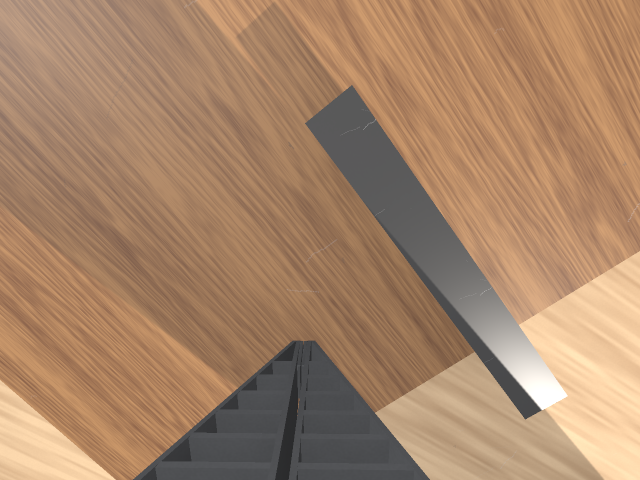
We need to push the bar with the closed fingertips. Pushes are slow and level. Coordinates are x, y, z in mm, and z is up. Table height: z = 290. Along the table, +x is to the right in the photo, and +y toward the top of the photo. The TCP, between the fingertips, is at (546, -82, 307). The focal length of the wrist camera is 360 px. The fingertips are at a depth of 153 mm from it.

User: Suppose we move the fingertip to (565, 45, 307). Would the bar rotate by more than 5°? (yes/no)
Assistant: yes

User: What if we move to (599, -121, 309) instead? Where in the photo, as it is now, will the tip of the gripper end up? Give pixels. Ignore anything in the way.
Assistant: (421, 437)

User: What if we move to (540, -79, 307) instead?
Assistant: (290, 349)
